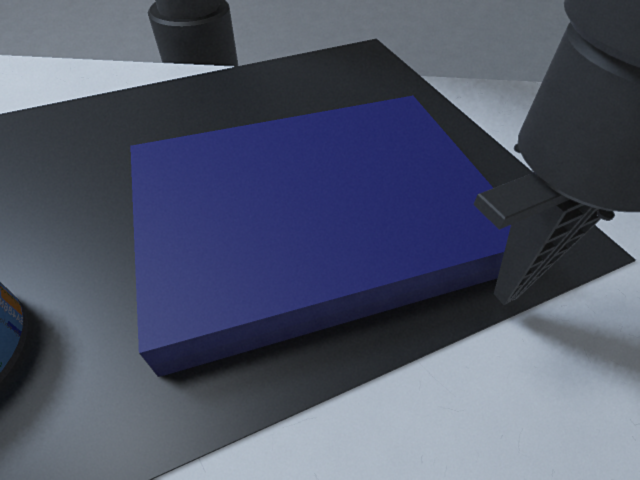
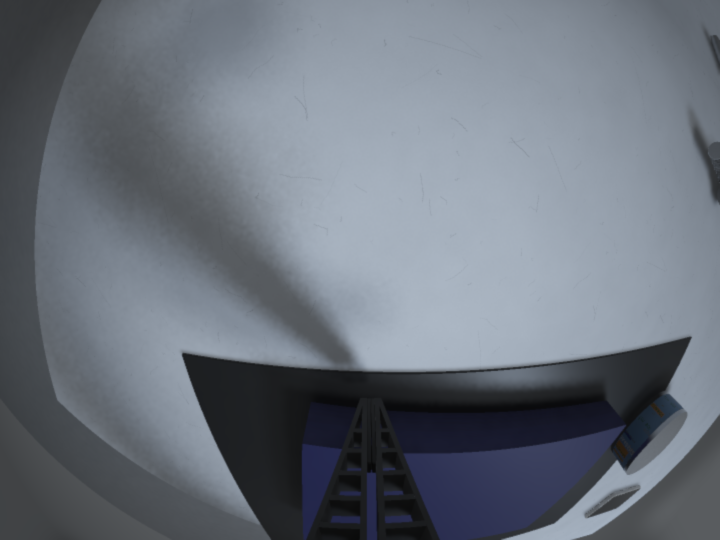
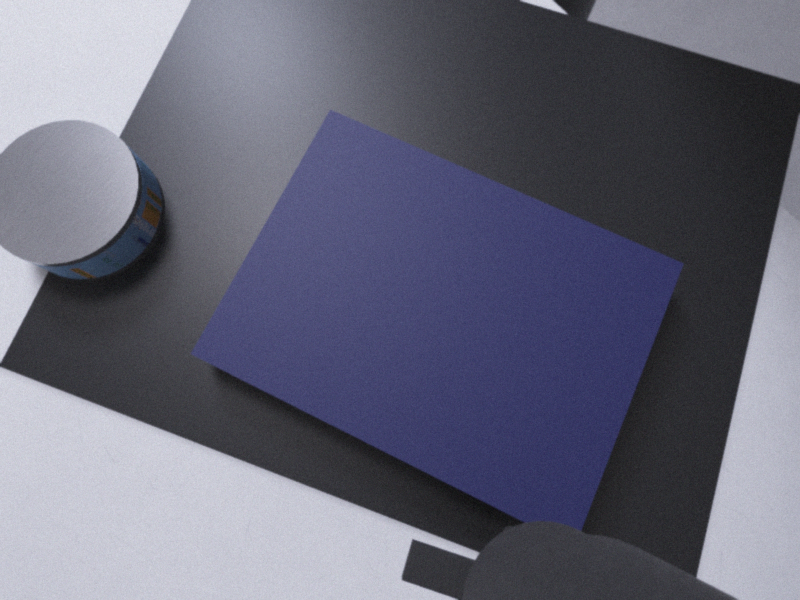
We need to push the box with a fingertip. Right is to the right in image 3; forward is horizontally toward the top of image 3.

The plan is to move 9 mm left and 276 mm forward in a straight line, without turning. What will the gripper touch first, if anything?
The box
